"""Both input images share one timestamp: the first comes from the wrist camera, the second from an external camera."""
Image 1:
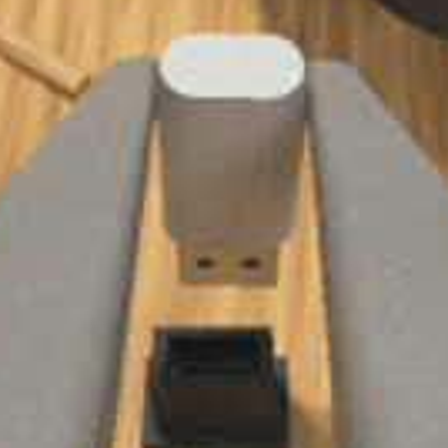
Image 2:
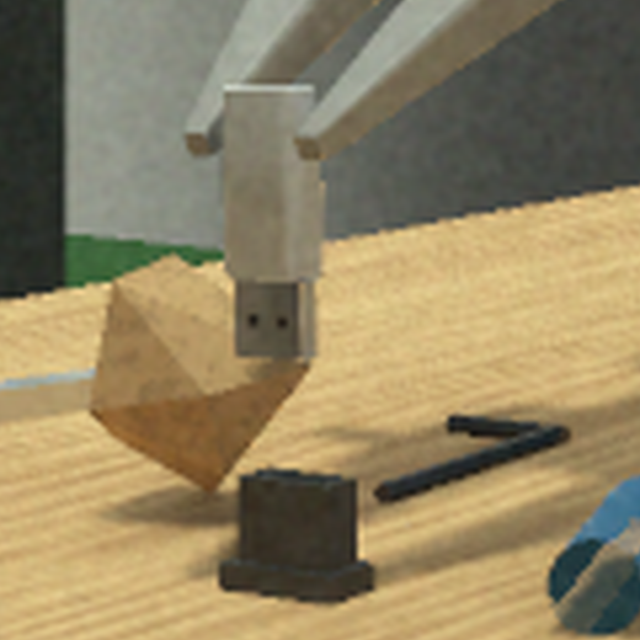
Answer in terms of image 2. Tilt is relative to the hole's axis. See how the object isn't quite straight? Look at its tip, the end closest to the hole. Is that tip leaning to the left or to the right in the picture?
Right
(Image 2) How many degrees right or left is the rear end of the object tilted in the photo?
2.0° left.
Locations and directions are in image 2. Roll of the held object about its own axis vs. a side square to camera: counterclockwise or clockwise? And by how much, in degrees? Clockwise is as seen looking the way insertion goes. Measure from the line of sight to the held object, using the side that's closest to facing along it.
Can't tell exactly from this view: somewhere between 46.0° clockwise and 14.0° clockwise. A closer look or another angle would help.
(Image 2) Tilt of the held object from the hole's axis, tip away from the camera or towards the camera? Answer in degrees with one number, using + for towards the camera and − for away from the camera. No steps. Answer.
1.3
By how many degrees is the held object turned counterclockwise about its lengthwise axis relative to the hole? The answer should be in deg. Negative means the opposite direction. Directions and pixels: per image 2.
0.0
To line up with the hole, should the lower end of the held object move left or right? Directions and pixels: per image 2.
right
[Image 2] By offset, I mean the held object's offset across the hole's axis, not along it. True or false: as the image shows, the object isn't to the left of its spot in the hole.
False
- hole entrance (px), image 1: [212, 355]
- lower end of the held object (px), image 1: [228, 270]
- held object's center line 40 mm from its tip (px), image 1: [232, 67]
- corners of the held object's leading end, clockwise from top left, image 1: [180, 253], [277, 254], [278, 288], [178, 286]
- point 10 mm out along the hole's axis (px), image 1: [208, 318]
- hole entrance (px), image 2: [298, 476]
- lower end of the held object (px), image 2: [276, 358]
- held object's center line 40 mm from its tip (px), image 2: [268, 91]
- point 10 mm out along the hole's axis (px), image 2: [298, 411]
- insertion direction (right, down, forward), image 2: [-0.01, 1.00, 0.10]
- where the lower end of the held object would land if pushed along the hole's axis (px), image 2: [276, 477]
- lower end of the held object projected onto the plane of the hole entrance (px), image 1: [232, 340]
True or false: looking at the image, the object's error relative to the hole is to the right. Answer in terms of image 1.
True
